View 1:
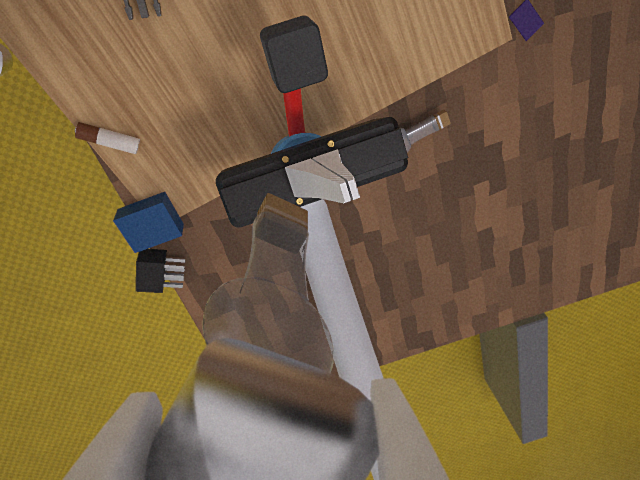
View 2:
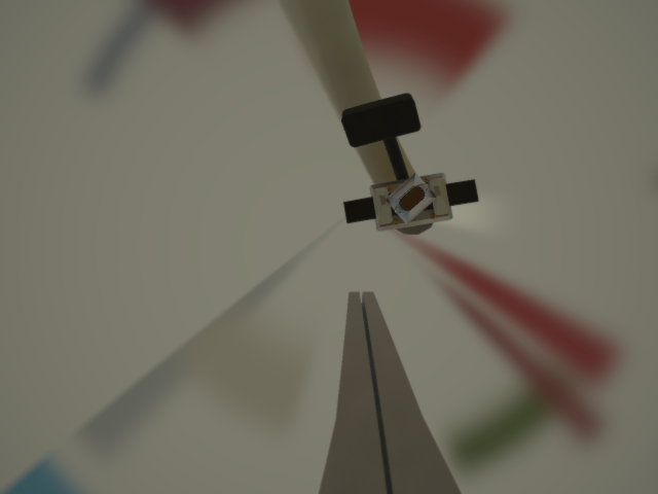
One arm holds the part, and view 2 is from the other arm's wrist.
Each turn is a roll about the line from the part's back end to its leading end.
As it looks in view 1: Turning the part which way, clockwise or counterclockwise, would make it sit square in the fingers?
counterclockwise
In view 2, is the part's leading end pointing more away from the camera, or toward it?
toward
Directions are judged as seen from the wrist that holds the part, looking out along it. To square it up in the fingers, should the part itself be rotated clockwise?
no
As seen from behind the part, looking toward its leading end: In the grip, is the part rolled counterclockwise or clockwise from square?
clockwise
